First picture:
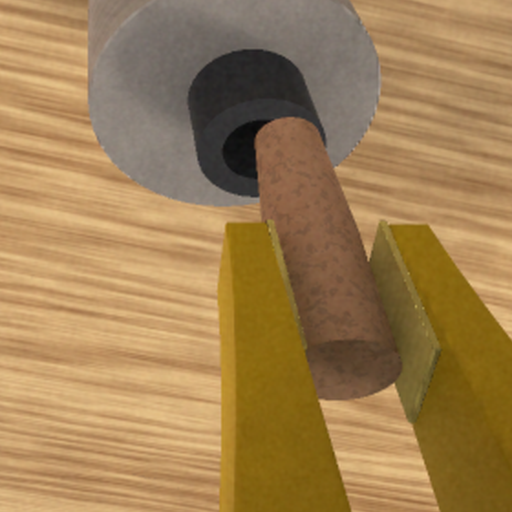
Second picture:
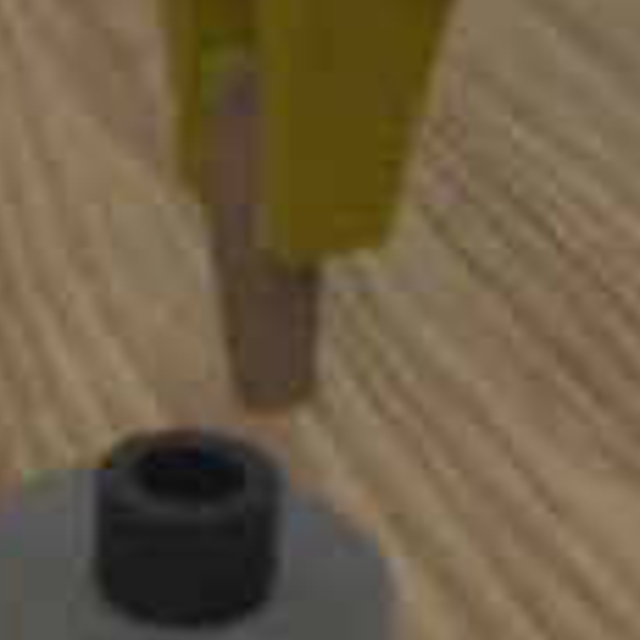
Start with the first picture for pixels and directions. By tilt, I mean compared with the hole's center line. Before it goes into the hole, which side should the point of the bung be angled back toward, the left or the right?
It should be angled back toward the left.
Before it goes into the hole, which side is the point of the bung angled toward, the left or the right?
It's angled toward the right.
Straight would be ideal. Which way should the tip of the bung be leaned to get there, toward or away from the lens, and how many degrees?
Away from the lens, 5.4°
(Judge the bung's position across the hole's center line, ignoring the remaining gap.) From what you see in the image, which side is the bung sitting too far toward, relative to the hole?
The right
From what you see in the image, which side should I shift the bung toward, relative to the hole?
The left
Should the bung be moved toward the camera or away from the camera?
away from the camera
